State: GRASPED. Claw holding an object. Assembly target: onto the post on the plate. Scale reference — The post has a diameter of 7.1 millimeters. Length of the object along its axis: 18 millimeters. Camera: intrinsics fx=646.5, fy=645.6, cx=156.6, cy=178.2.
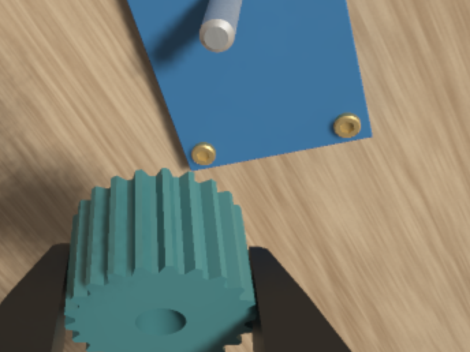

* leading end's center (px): (157, 227)
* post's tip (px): (216, 38)
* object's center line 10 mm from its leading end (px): (159, 278)
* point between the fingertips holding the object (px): (160, 251)
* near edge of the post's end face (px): (219, 26)
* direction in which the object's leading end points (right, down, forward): [-0.02, -0.73, 0.69]
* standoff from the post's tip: 39.6 mm
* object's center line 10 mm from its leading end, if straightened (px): (146, 269)
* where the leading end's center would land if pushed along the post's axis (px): (190, 110)
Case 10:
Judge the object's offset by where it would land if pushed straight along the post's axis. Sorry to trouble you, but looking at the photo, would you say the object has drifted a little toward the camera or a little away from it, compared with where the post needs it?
away
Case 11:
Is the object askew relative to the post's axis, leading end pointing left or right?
left
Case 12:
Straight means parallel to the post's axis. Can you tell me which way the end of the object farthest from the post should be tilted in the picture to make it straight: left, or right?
Left
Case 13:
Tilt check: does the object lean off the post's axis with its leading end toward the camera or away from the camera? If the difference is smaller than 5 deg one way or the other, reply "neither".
toward
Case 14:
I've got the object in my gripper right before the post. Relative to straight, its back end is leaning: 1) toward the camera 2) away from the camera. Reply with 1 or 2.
2
